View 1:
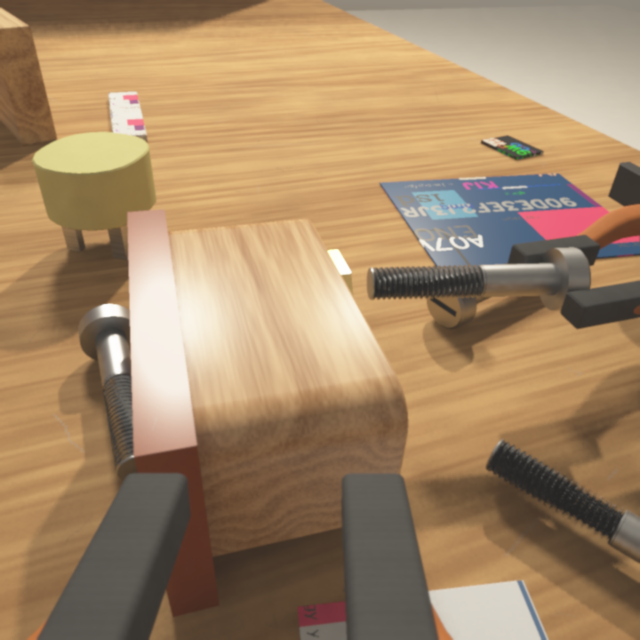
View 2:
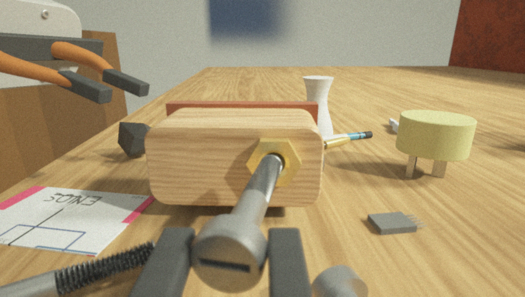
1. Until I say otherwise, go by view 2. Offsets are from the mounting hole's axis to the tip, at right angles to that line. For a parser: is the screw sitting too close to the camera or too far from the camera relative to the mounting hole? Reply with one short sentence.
It is too close to the camera.
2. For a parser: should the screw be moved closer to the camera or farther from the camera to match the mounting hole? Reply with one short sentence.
It should be moved farther from the camera.
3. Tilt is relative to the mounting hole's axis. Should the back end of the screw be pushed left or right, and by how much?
Right, 10°
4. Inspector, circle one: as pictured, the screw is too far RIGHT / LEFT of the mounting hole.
Left
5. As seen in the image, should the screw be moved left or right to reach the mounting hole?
Right
